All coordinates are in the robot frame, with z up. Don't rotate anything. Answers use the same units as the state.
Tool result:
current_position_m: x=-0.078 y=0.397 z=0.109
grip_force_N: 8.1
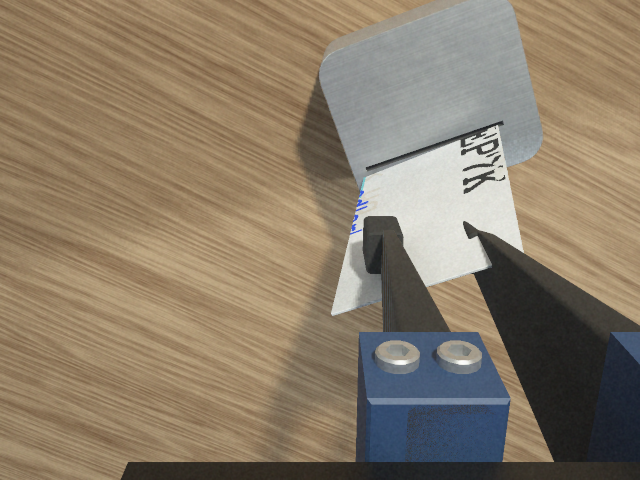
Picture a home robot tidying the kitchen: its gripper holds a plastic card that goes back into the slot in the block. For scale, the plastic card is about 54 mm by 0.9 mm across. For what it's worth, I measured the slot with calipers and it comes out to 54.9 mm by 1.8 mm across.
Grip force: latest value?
8.1 N

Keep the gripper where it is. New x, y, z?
x=-0.078 y=0.397 z=0.109
